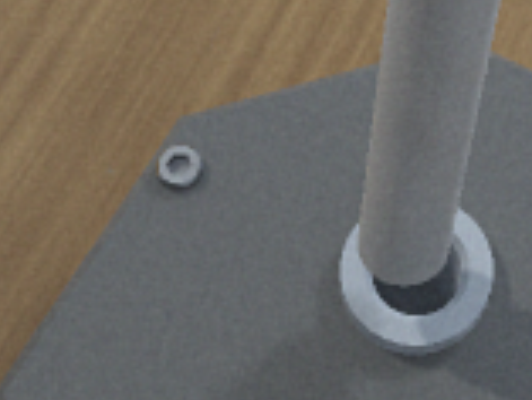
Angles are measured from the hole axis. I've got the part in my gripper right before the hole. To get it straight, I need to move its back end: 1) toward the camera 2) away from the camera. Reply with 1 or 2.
1

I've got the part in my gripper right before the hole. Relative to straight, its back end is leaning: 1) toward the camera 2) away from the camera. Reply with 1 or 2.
2

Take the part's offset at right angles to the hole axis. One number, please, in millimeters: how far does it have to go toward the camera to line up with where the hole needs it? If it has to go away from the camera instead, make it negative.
-0.9 mm

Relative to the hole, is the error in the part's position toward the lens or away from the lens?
Toward the lens

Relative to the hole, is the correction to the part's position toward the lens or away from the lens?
Away from the lens

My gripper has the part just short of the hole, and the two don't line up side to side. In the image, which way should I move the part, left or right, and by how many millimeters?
Right, 2.5 mm

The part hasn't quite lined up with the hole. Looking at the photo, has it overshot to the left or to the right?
It has overshot to the left.
